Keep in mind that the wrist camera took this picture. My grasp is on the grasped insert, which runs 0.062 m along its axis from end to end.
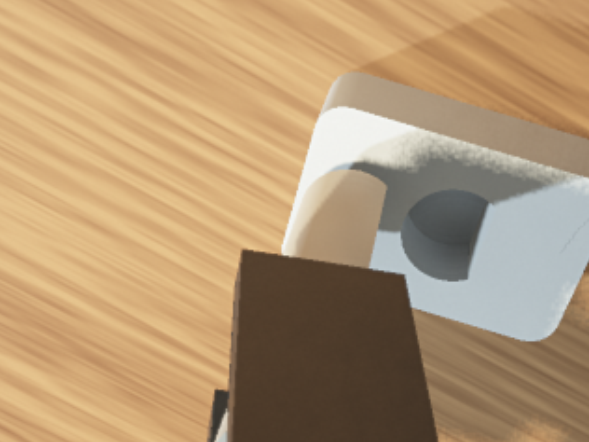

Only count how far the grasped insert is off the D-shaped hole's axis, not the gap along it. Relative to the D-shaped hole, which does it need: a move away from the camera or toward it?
away
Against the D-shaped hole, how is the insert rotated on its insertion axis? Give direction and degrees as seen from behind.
Anticlockwise 3°
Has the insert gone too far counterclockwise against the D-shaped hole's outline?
Yes
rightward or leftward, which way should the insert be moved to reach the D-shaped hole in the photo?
rightward
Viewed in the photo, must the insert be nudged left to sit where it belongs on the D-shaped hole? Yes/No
No
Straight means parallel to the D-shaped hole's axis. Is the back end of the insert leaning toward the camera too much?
No
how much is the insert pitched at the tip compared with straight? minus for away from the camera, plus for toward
+2°
